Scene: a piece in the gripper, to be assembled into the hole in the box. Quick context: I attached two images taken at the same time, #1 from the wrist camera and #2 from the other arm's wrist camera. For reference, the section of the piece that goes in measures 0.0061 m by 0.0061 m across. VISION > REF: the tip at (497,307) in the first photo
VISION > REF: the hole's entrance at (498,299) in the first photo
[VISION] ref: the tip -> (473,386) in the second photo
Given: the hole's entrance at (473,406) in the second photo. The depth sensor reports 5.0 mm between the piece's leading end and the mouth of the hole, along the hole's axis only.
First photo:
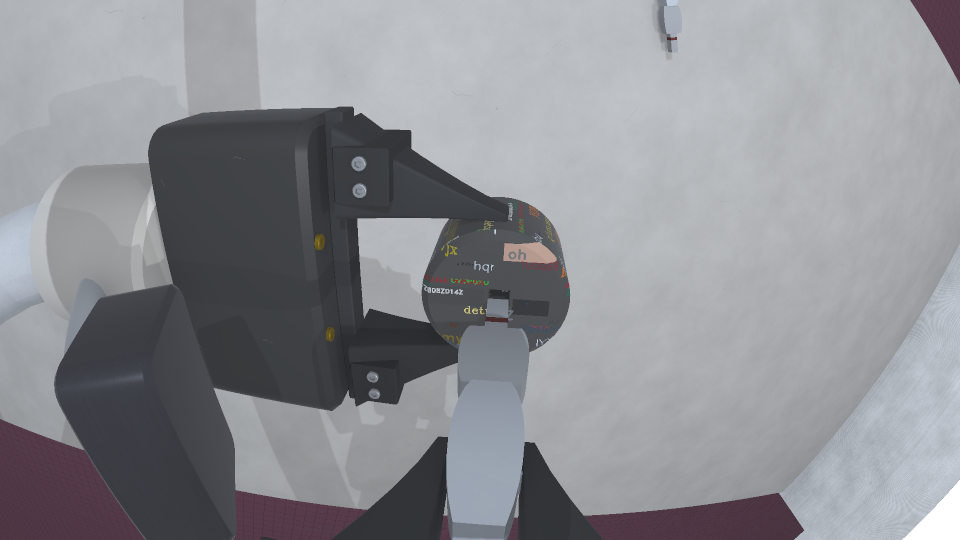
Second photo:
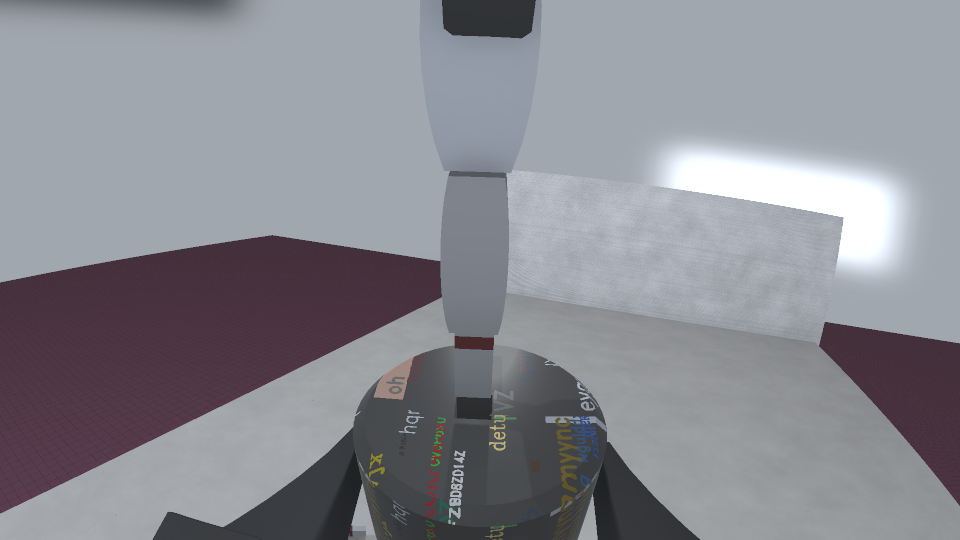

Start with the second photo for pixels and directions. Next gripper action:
It's lined up and straight, so push it straight in.
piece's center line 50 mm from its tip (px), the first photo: (487,427)
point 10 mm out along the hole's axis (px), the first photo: (497,316)
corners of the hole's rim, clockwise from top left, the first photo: (488,289), (510,290), (509,309), (487,308)
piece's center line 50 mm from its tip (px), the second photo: (480,87)
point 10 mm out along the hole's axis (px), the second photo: (474,363)
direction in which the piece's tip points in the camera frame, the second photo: [-0.02, 0.89, 0.45]
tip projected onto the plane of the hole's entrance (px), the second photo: (473,406)
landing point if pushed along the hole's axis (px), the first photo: (498,299)
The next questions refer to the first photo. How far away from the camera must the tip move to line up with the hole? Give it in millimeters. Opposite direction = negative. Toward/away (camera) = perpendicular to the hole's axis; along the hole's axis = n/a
0.1
